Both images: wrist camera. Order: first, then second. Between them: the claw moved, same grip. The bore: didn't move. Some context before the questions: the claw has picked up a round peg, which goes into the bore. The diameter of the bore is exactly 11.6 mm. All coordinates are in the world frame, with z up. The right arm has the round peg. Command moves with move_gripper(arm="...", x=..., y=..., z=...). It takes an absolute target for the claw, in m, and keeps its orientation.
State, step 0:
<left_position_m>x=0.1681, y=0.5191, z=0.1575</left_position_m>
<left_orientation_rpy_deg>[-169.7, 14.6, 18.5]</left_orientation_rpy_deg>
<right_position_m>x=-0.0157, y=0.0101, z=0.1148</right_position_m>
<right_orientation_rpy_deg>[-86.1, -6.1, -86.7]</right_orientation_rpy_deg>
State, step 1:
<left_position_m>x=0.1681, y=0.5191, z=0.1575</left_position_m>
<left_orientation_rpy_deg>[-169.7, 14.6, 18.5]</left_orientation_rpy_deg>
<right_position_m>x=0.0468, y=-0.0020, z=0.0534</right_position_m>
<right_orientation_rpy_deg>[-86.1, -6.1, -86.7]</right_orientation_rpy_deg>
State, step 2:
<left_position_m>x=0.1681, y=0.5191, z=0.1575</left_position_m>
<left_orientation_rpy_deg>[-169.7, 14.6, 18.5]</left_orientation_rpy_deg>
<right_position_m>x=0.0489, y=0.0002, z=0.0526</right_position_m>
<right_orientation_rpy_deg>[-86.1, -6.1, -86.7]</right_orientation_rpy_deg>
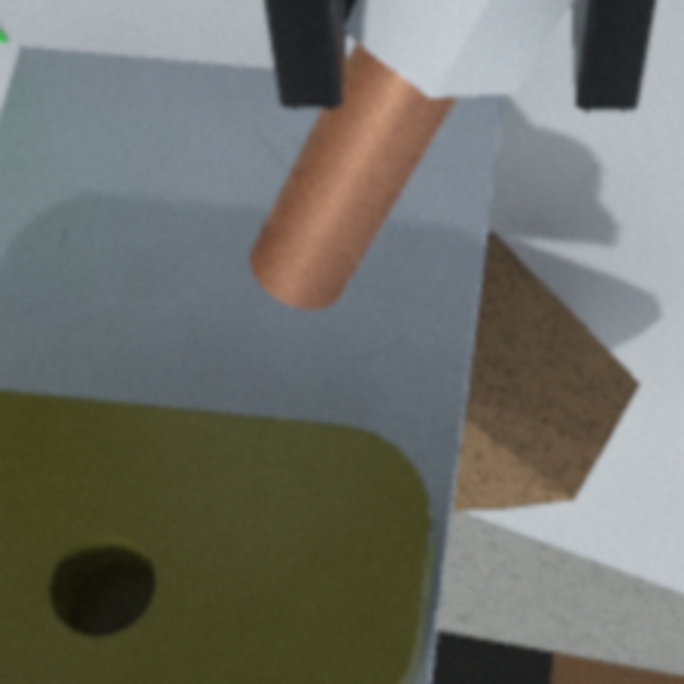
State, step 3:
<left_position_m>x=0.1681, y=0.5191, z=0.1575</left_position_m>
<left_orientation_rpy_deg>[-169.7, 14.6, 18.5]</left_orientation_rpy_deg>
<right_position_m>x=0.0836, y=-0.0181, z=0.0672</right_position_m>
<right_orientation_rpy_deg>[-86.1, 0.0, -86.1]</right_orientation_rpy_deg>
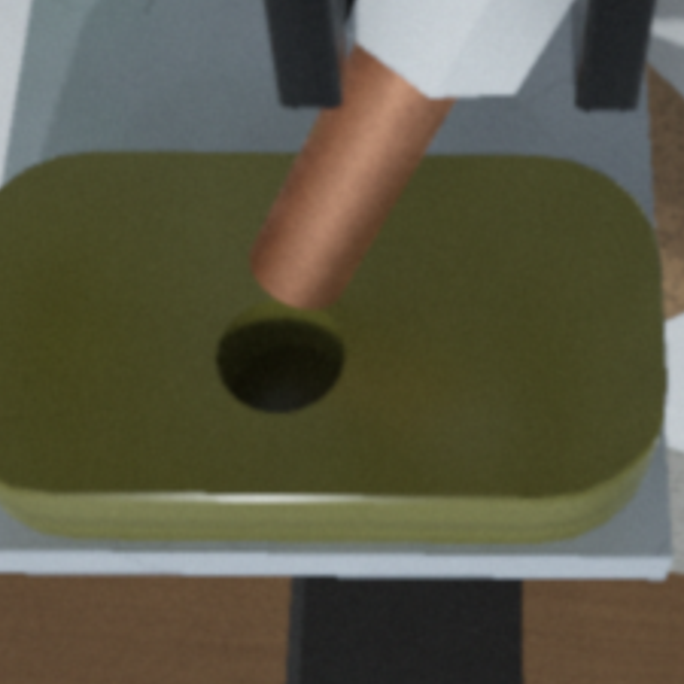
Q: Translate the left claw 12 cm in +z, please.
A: move_gripper(arm="left", x=0.1681, y=0.5191, z=0.2775)
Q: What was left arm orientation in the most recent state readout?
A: [-169.7, 14.6, 18.5]
